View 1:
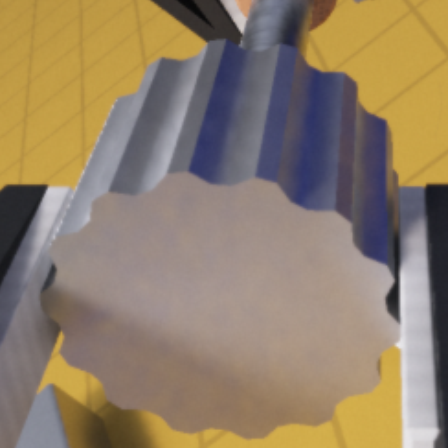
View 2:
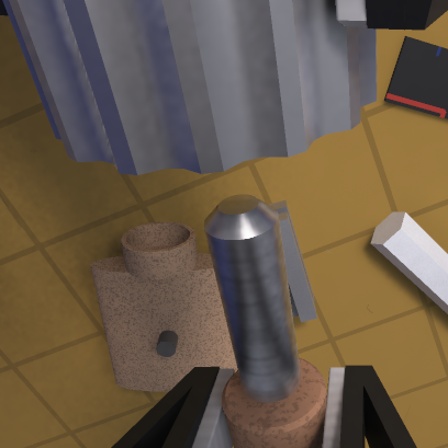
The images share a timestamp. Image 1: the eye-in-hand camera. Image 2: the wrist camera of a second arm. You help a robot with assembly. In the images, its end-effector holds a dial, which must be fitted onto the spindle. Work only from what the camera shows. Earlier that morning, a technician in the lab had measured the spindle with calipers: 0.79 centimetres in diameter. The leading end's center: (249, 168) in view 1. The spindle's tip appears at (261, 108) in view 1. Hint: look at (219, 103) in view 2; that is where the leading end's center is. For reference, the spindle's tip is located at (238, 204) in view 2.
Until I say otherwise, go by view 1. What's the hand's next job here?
It's lined up and straight, so slide it straight on.
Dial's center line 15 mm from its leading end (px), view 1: (227, 279)
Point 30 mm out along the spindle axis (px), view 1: (219, 320)
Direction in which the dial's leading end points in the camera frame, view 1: [0.06, -0.50, 0.87]
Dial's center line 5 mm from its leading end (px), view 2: (208, 45)
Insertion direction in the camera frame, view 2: [0.08, 0.78, 0.62]
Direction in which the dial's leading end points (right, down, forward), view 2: [0.08, 0.78, 0.62]
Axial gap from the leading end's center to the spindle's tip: 10 mm
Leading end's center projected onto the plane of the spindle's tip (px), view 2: (238, 204)
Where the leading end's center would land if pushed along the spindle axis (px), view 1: (261, 108)
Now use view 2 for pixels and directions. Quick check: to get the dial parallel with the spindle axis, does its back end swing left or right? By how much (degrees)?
0°
